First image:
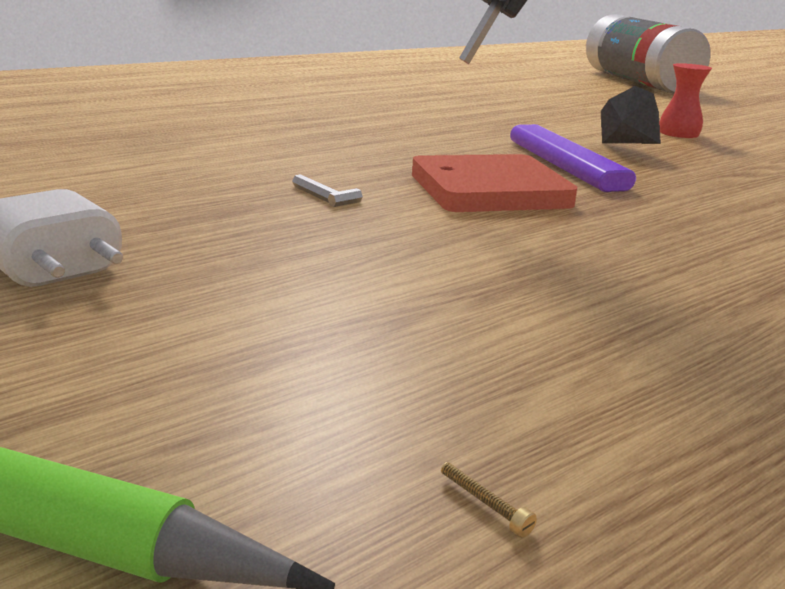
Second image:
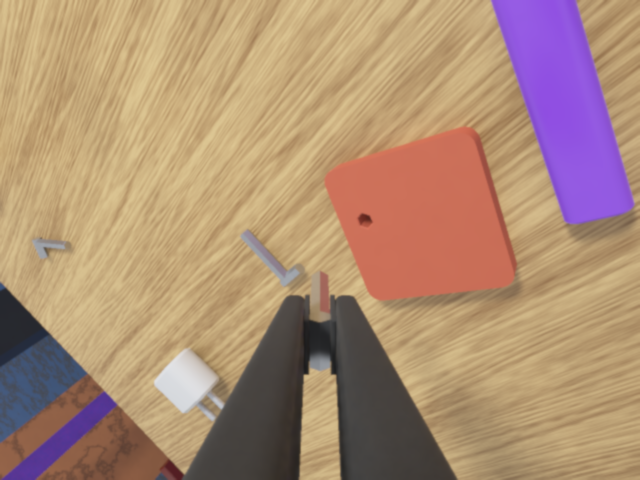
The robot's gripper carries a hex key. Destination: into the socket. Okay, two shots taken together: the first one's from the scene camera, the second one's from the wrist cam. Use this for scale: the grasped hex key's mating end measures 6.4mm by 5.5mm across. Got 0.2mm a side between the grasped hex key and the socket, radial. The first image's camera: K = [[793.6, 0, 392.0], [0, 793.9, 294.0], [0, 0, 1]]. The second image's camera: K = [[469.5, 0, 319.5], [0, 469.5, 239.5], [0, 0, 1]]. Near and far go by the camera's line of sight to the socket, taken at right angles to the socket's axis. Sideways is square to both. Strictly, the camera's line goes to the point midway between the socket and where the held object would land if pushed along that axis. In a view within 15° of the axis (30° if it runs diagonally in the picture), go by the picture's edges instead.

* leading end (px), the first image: (463, 61)
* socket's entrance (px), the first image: (447, 168)
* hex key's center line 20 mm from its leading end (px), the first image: (486, 22)
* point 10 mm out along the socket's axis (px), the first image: (448, 148)
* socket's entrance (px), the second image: (364, 221)
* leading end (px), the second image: (320, 278)
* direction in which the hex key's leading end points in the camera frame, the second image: [0.00, -0.31, 0.95]
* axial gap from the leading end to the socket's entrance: 50.5 mm
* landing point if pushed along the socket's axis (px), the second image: (372, 218)
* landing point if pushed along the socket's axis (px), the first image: (454, 168)

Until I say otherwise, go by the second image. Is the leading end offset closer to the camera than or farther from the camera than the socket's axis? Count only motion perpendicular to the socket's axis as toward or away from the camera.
closer

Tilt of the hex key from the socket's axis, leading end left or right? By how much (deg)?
15 degrees left

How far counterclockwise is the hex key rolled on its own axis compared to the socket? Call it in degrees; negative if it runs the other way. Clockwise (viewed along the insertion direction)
-22

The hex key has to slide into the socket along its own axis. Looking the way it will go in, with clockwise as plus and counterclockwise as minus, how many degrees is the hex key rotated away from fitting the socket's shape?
+22°

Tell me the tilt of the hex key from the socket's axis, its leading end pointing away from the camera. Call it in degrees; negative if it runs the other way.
+24

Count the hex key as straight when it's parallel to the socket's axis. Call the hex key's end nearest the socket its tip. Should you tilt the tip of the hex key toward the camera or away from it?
toward
